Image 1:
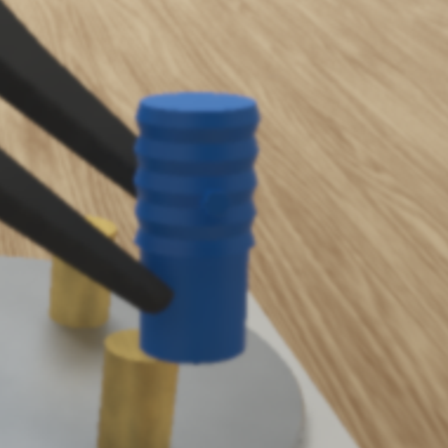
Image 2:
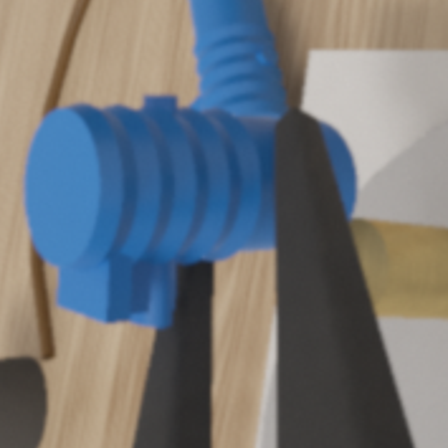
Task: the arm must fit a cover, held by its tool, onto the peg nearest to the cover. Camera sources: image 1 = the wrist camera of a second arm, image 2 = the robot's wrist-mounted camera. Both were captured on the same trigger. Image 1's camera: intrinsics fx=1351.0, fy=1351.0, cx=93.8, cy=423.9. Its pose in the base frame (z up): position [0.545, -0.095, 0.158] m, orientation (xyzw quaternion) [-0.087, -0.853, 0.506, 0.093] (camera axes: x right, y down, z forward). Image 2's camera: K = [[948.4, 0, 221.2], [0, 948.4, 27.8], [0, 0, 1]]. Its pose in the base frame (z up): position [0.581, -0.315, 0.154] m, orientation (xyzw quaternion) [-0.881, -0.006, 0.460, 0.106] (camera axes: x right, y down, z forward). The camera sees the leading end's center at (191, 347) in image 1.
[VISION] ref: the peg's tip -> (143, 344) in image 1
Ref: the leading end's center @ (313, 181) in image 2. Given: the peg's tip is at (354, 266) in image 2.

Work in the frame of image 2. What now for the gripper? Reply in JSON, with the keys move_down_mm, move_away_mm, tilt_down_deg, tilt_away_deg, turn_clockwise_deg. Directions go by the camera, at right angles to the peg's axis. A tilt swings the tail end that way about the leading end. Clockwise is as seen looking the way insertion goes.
{"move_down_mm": 12.2, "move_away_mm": -5.4, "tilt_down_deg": -7, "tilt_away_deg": 3, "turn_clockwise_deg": 0}

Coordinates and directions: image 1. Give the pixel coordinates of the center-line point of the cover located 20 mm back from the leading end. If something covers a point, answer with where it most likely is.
(194, 242)

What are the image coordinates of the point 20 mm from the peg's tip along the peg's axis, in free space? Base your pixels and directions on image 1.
(152, 247)

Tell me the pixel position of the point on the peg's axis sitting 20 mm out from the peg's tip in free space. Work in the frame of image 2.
(251, 258)

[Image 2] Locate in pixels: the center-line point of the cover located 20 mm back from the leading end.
(213, 183)

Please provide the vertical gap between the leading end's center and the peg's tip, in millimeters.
4.9

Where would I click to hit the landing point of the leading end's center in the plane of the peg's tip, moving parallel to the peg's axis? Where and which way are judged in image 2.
(336, 184)

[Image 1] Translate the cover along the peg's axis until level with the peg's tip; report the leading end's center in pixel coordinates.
(189, 371)
